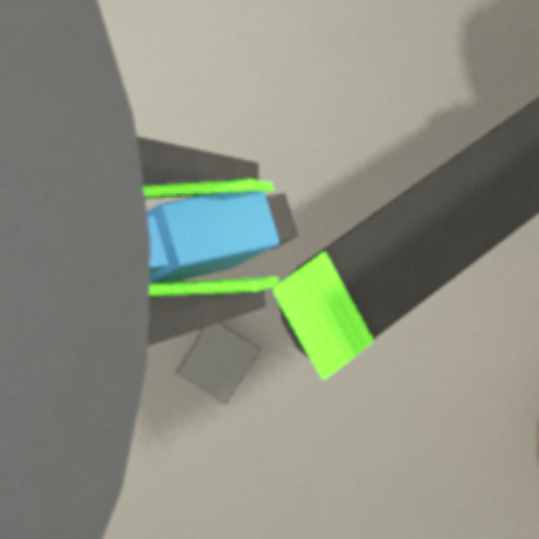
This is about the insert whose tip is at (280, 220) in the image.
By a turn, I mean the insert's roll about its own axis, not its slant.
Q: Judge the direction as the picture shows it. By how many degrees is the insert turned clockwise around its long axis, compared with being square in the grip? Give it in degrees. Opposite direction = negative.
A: -14

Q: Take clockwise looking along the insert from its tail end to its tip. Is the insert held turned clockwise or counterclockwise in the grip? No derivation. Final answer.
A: counterclockwise

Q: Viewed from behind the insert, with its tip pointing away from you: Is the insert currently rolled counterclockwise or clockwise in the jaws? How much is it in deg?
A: 14° counterclockwise

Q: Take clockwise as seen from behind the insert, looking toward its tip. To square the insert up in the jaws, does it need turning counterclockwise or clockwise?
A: clockwise
